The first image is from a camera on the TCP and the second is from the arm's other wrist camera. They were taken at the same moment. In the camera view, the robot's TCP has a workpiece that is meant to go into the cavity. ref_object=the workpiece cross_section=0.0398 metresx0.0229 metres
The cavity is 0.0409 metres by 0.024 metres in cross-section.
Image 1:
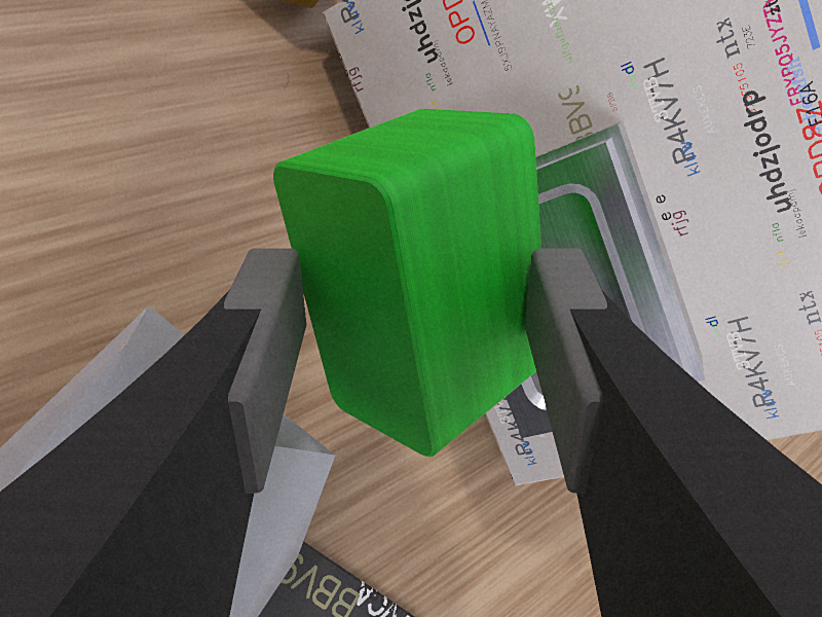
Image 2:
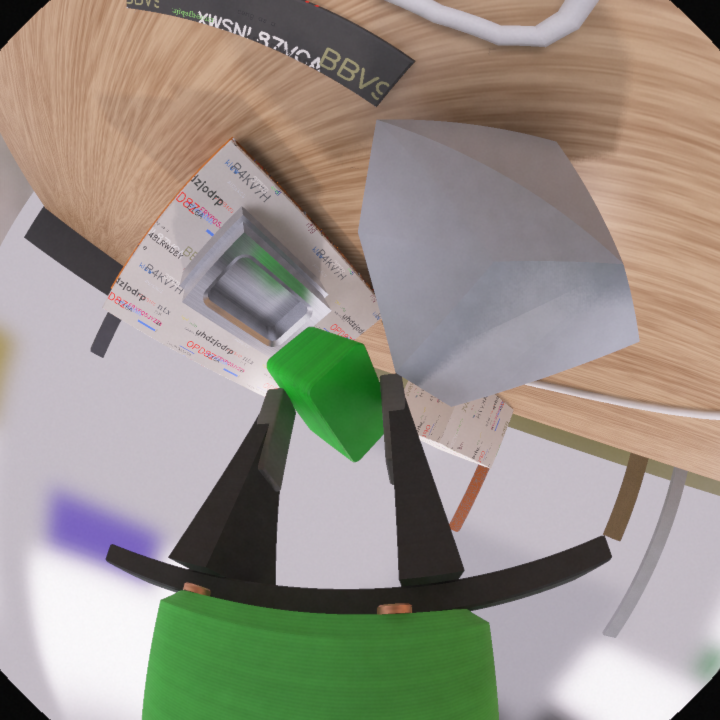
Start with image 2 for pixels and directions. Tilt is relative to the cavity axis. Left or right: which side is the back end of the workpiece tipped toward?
Right

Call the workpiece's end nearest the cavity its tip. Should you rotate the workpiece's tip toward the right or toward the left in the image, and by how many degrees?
Toward the right, 23°

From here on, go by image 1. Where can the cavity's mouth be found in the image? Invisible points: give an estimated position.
x=559, y=303

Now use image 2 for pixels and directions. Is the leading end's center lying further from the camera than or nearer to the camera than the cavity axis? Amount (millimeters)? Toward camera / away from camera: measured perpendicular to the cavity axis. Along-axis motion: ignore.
further, 18 mm

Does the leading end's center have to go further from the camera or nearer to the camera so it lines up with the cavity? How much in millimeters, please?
nearer, 18 mm

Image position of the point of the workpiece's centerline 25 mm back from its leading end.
x=355, y=407

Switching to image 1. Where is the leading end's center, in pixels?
x=482, y=240

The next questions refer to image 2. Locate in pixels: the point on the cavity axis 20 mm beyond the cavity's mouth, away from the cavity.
x=266, y=334

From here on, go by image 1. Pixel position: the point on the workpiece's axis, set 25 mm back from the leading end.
x=361, y=311

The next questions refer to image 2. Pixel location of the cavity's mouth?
x=260, y=305

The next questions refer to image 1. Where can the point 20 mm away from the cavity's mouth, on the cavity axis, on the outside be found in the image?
x=543, y=336

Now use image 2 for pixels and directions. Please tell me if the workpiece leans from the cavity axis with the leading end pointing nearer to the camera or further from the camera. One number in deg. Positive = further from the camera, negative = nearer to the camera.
18

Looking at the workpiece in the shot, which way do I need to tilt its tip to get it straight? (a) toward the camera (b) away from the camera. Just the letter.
a

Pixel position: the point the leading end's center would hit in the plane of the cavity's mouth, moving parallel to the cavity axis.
x=293, y=330

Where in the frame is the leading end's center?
x=311, y=382

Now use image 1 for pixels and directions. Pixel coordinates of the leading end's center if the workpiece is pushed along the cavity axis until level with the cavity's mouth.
x=524, y=207

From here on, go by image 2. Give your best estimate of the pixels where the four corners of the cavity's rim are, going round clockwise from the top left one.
x=244, y=255, x=311, y=312, x=274, y=346, x=204, y=299

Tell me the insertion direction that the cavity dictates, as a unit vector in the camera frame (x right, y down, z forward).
[-0.37, -0.67, 0.65]

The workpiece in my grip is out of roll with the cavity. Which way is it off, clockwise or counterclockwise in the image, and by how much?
Clockwise, by 22°.

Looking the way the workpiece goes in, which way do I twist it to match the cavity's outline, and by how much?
Counterclockwise, 22°

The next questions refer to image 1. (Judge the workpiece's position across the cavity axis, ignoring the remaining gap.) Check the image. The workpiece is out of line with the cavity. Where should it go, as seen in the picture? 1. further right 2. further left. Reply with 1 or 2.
1

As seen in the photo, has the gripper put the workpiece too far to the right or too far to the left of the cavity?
It has put it too far to the left.
